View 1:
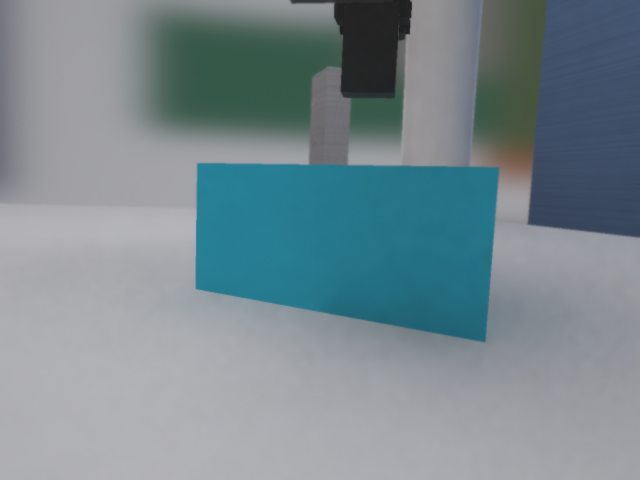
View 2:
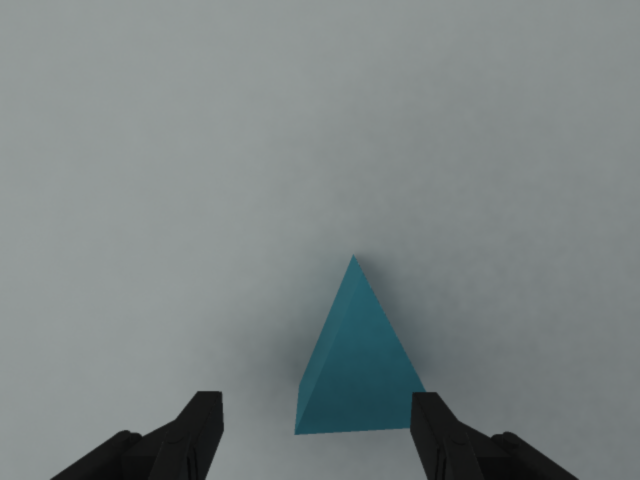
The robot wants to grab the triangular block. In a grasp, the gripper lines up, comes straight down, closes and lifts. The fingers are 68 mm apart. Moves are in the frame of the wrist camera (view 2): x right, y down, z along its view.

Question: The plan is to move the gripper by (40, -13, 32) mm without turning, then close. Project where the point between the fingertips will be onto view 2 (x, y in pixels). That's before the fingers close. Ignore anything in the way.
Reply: (403, 345)

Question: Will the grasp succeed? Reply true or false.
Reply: false

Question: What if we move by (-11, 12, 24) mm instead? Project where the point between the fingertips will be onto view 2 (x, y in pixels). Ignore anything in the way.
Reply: (292, 409)

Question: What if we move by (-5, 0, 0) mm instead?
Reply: (303, 411)

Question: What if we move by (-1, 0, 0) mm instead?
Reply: (313, 411)

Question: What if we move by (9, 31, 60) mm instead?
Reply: (335, 409)

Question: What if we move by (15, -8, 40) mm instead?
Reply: (349, 351)

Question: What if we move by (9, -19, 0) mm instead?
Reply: (341, 360)

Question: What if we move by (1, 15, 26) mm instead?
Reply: (319, 412)
